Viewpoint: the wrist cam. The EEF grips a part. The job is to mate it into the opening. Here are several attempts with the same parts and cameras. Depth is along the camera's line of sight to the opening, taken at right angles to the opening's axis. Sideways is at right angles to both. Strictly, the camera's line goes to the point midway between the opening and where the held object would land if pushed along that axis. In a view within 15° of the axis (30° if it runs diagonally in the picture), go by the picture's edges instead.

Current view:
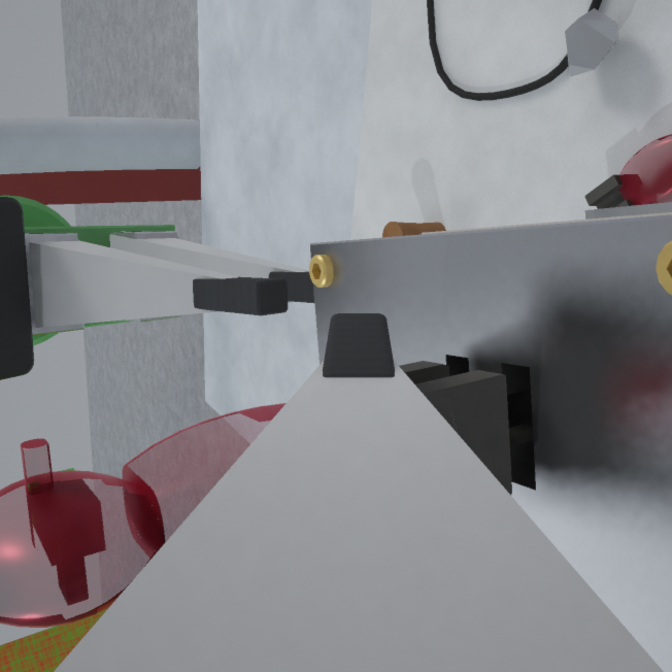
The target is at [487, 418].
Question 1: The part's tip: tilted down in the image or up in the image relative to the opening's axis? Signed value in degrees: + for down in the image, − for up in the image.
0.1
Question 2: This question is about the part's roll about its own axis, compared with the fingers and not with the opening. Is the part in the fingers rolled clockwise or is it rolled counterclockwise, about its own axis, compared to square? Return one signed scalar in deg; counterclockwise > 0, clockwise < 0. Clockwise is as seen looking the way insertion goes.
9.0

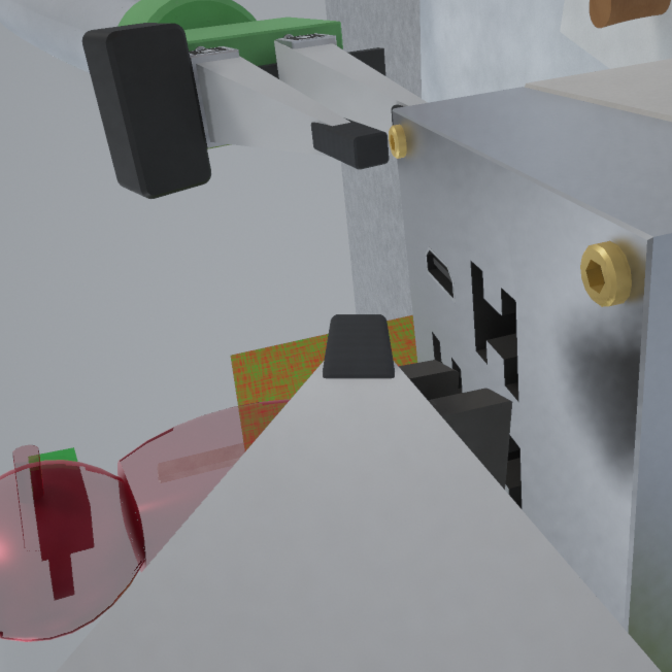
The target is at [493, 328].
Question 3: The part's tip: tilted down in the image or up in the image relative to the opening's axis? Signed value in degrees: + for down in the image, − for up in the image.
1.6
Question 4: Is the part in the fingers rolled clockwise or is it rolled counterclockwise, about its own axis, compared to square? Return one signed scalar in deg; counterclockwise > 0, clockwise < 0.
-2.4

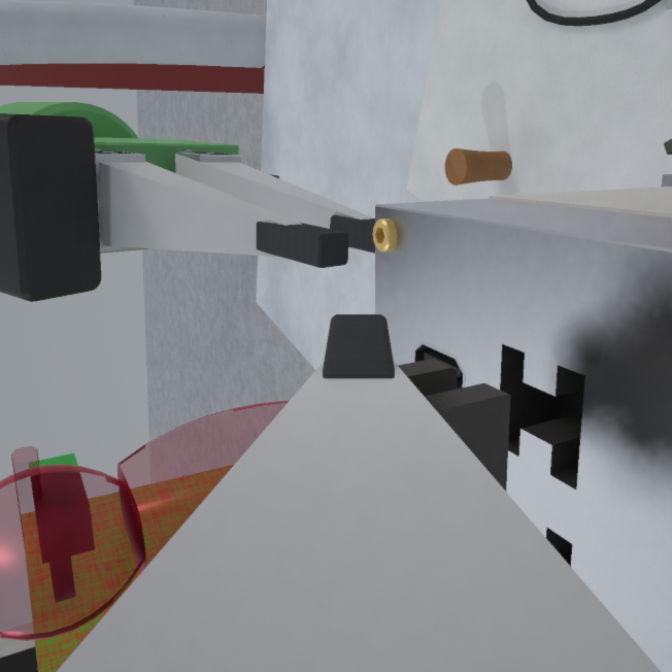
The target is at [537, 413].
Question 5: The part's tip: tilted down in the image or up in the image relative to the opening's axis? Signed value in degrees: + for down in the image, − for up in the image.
-0.3
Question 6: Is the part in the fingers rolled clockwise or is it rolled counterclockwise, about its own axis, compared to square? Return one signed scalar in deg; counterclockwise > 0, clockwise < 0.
0.0

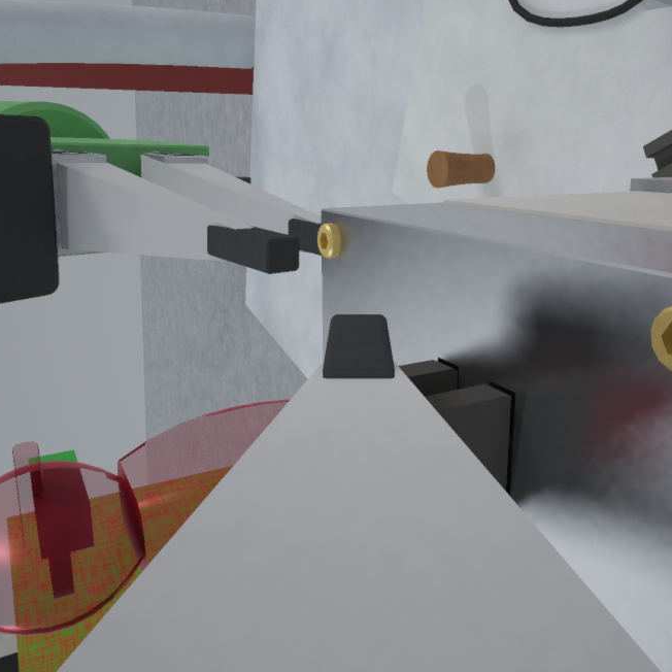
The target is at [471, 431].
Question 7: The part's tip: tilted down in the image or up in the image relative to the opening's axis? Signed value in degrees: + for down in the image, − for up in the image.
0.0
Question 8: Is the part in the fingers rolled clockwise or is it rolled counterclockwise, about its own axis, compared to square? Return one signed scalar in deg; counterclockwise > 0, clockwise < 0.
0.0

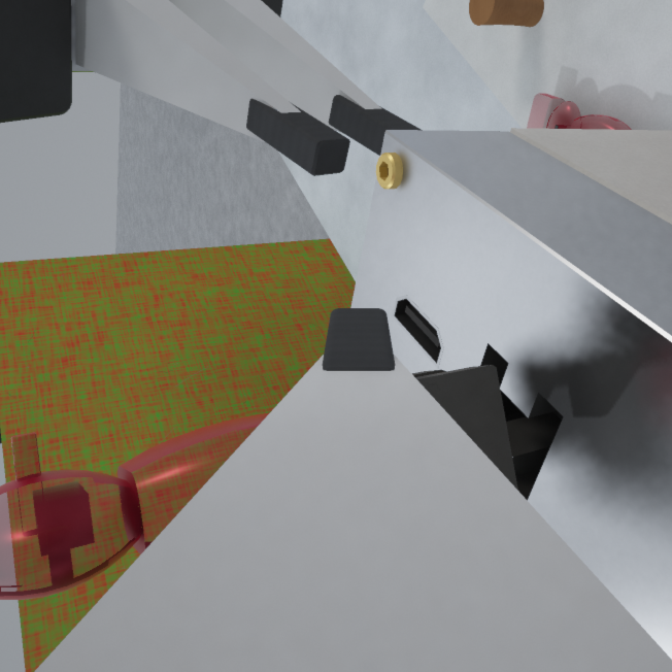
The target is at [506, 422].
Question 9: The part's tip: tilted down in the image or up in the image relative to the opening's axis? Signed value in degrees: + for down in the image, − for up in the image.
0.0
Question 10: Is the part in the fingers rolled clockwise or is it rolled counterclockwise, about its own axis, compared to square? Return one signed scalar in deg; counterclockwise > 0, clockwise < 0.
19.7

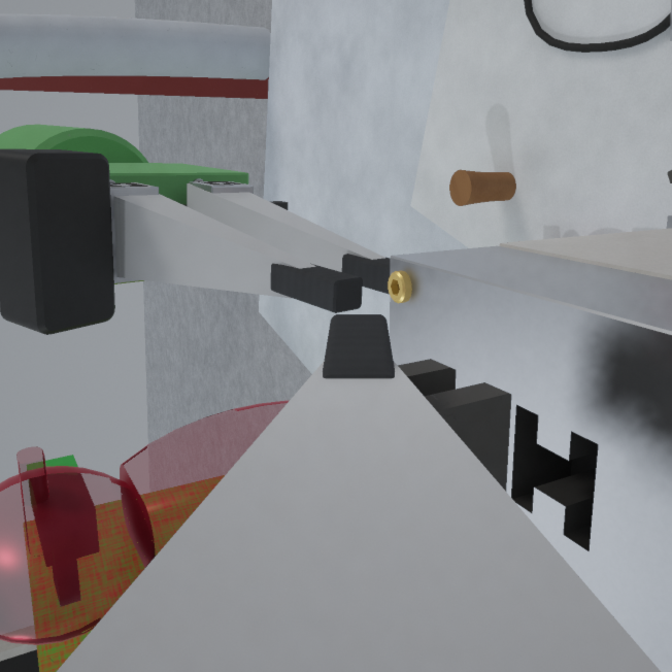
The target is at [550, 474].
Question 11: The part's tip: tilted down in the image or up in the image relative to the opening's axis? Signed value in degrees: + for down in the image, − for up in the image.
-1.2
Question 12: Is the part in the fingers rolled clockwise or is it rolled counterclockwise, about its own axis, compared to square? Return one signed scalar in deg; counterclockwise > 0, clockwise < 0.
0.0

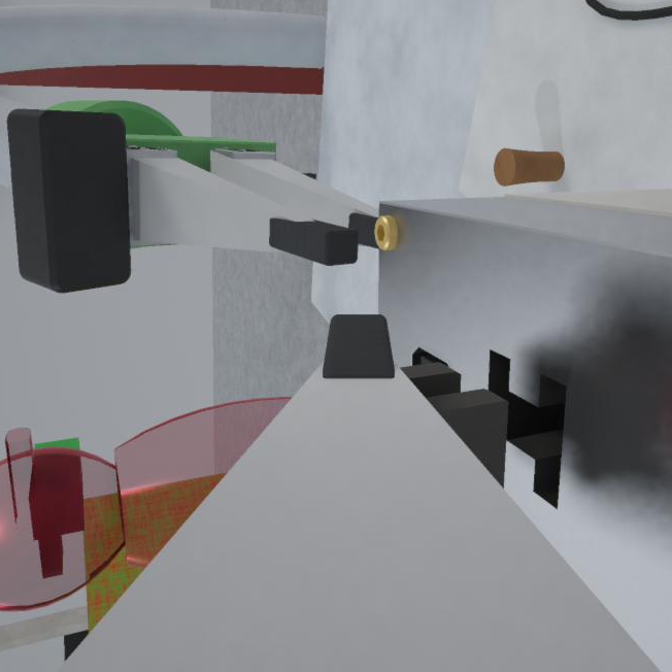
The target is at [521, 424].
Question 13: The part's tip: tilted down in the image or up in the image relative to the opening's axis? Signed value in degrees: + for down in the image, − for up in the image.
0.0
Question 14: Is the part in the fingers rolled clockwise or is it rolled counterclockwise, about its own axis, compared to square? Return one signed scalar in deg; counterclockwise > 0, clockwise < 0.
0.0

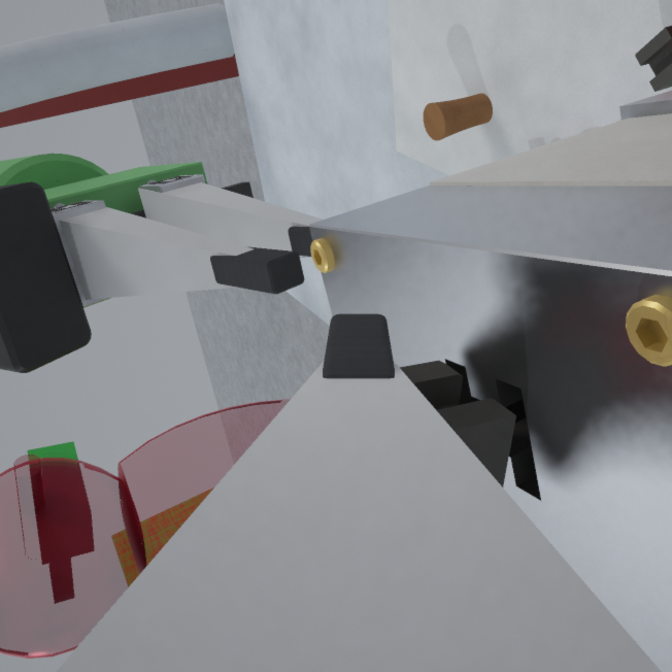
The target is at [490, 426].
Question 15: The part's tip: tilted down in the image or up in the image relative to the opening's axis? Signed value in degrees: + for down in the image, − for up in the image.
10.7
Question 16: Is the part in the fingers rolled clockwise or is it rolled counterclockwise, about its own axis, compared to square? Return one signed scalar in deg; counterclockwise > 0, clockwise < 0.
-9.1
